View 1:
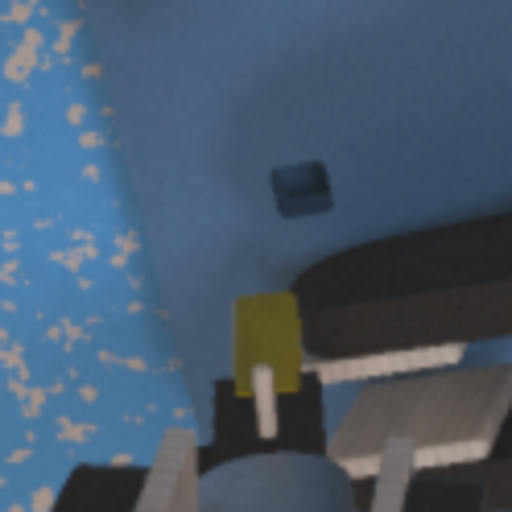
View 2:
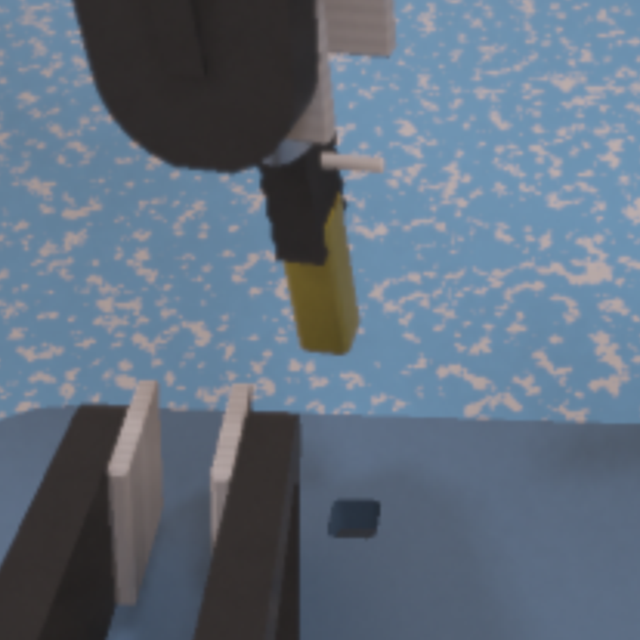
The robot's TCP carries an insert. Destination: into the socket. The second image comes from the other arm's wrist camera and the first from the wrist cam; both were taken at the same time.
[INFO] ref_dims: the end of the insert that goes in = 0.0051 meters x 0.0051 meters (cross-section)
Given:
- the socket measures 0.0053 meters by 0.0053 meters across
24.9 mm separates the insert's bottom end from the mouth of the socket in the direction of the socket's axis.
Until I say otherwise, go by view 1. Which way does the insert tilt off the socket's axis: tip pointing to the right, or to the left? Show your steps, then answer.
Tip at (266, 319)
20 mm back along its center line: (270, 443)
If it were straight, that would be at (243, 447)
The difference has a component of 25.6 px to the right
At about 13.75 px/mm, that's 25.6 / 13.75 = 1.9 mm
Its back end leans asin(1.9 / 20) = 5° that way, so its tip points to the left
Final answer: Left
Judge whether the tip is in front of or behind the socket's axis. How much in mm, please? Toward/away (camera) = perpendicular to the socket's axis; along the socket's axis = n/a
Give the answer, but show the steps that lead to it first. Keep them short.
View 1: tip at (266, 319), socket at (301, 190)
View 2: tip at (330, 334), socket at (354, 518)
Let g be the gap along the axis, d the offset away from view 1's camera, and s the offset to the right in view 1
s ≈ -1.1 mm
In view 1 it looks 11.0 mm out along the axis: 0.42 g + 0.91 d + 0.01 s = 11.0
In view 2 it looks 17.4 mm out along the axis: 0.66 g + 0.43 d - 0.62 s = 17.4
Solving: g = 24.9 mm, d = 0.6 mm
Final answer: Behind, 0.6 mm
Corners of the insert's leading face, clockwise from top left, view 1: (232, 294), (295, 289), (300, 344), (238, 349)
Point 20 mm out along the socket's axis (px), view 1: (285, 288)
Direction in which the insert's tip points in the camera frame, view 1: [-0.16, -0.40, 0.90]
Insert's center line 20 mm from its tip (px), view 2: (302, 177)
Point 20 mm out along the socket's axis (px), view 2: (335, 381)
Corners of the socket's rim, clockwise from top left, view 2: (333, 498), (382, 500), (375, 539), (325, 536)
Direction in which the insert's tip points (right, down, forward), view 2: [0.09, 0.73, 0.67]
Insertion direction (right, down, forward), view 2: [0.07, 0.80, 0.60]
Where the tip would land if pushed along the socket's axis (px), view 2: (354, 509)
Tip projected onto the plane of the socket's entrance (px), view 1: (289, 193)
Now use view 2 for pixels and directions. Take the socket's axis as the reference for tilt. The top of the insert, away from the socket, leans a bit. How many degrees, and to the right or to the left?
2° to the left
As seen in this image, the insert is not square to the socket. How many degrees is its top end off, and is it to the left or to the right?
2 degrees, to the left
